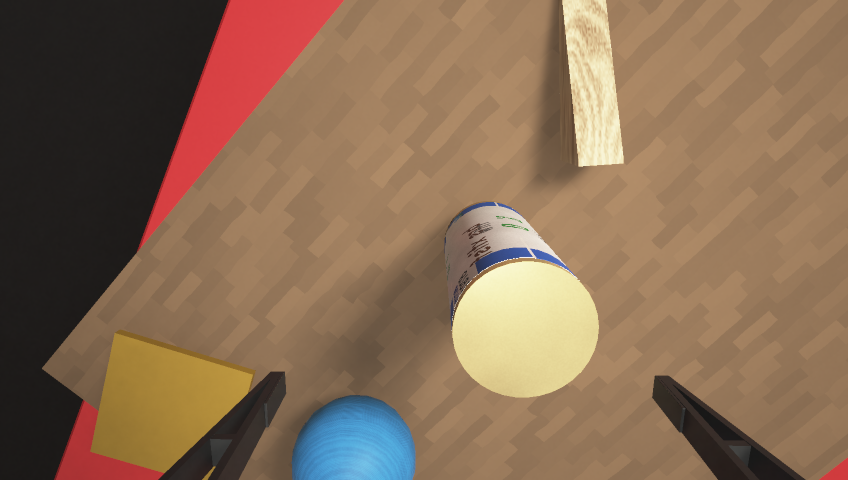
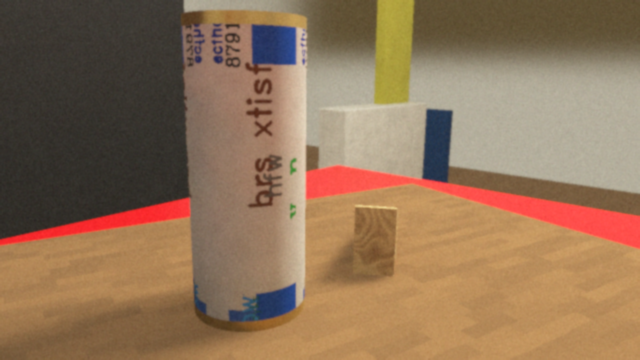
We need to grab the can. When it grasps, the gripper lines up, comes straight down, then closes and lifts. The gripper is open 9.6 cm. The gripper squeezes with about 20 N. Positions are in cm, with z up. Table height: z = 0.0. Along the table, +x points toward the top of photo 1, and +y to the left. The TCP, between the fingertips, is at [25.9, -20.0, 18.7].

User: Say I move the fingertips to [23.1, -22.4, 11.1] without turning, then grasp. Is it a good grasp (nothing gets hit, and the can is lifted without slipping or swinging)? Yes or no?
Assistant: No
